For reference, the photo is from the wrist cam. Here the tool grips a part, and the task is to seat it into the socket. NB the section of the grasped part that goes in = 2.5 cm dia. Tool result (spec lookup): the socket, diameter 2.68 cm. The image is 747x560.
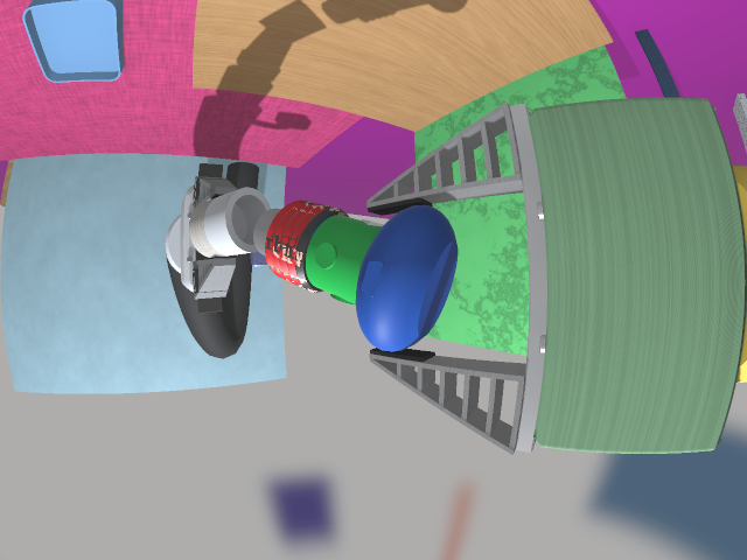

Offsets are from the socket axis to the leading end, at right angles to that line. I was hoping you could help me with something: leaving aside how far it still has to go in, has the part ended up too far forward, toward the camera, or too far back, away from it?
back
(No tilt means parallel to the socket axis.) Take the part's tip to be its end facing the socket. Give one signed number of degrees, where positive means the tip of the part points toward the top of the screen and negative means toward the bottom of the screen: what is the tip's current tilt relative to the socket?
18
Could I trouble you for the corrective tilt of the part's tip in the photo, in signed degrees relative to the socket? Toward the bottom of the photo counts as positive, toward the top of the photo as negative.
+18°
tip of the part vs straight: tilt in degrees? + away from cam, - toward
+9°
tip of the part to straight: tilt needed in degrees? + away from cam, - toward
-9°
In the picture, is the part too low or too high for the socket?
It's too low in the picture.
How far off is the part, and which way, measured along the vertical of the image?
8.5 mm toward the bottom
